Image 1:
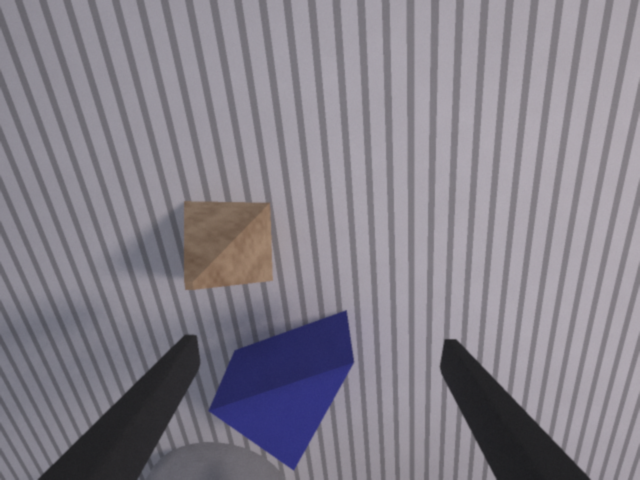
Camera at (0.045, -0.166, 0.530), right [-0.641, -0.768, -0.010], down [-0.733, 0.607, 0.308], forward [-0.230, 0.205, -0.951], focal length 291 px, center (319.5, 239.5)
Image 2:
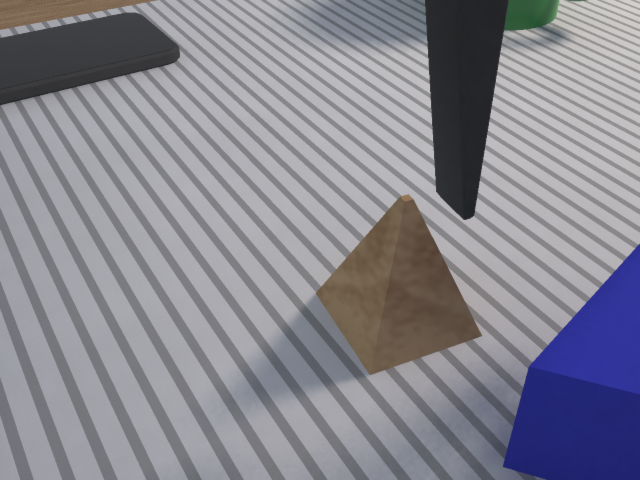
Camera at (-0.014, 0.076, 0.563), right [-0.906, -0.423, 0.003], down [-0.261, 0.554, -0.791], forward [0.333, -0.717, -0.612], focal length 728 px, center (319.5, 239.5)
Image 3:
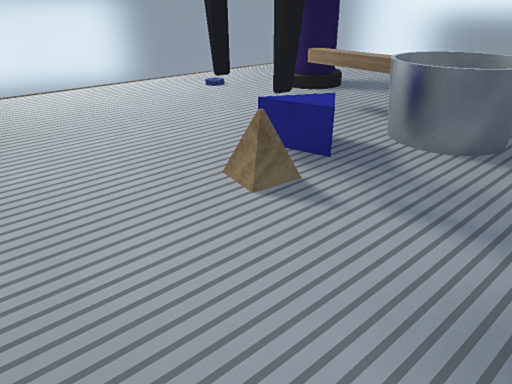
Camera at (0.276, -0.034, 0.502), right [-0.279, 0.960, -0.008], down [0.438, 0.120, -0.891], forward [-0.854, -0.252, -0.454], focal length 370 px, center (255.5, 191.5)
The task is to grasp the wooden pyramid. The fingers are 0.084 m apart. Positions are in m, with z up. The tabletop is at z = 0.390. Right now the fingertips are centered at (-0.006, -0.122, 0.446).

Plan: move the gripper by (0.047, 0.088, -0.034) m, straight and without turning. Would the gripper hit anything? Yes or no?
No

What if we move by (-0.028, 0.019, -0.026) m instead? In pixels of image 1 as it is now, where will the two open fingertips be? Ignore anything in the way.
(239, 372) and (419, 375)

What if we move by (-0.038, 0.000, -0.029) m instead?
(283, 359) and (461, 363)

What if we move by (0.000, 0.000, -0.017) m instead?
(216, 320) and (425, 324)

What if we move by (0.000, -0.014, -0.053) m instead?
(259, 266) and (424, 268)

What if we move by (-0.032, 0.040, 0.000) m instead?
(189, 453) and (399, 457)

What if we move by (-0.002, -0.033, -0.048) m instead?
(289, 250) and (463, 253)
